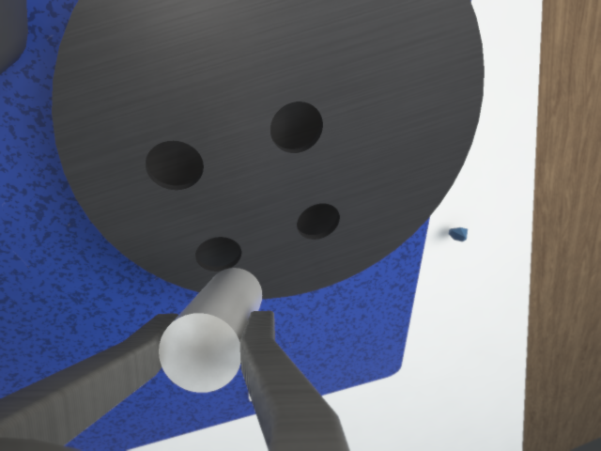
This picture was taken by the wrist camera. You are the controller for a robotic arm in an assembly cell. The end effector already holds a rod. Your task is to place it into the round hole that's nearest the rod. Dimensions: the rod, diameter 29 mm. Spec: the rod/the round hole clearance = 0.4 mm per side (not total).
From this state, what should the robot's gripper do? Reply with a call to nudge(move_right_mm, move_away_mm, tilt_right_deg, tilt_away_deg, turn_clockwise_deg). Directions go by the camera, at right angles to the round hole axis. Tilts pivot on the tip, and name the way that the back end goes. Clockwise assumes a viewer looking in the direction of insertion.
nudge(-5.9, 15.9, 13, 32, 0)
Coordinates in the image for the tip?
(234, 294)
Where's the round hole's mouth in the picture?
(218, 254)
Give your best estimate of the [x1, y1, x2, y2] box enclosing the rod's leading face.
[207, 268, 262, 321]
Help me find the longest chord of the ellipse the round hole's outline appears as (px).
46 px
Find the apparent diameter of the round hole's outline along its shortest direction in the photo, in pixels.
34 px
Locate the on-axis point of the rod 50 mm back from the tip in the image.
(212, 332)
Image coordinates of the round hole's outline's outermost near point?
(216, 237)
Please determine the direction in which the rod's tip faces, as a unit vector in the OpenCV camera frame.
[0.00, -0.12, 0.99]
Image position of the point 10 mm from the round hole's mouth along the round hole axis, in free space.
(220, 265)
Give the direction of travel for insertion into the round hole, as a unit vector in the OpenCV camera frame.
[-0.24, -0.60, 0.76]
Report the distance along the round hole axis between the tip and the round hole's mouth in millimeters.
51 mm
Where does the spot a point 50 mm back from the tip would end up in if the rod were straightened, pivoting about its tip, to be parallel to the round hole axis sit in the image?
(247, 381)
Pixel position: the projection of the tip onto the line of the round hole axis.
(226, 316)
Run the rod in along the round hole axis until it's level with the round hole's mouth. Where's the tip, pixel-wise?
(225, 234)
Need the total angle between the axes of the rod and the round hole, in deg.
34°
